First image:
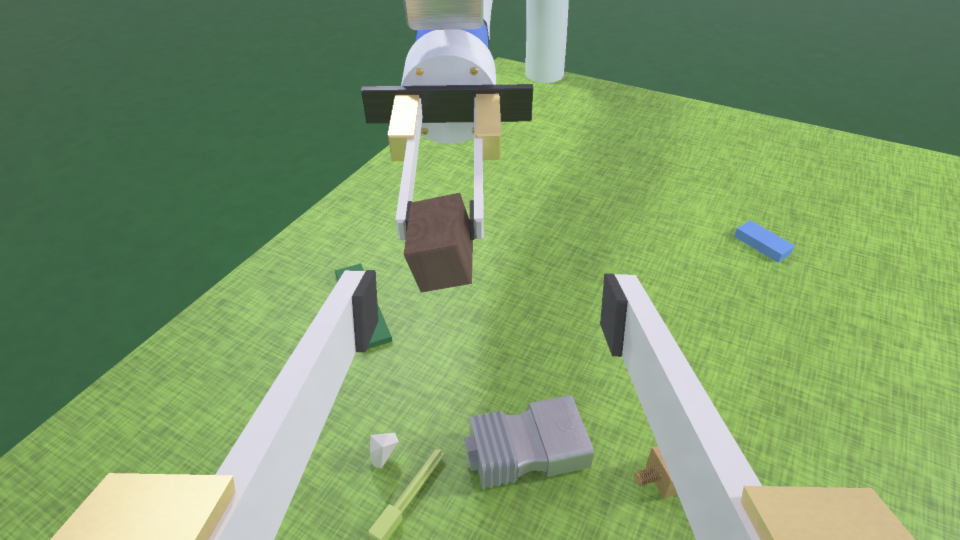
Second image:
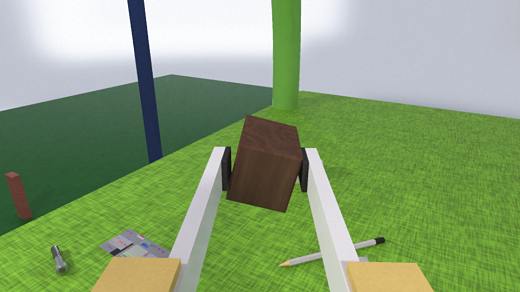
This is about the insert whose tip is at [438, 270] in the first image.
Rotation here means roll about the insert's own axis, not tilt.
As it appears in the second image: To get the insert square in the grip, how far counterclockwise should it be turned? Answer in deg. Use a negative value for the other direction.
14
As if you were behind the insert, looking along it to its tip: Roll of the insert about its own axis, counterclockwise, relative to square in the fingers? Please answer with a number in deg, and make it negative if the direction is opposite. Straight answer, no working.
-14
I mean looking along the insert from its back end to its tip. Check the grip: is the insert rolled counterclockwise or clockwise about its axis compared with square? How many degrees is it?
clockwise, 14 degrees
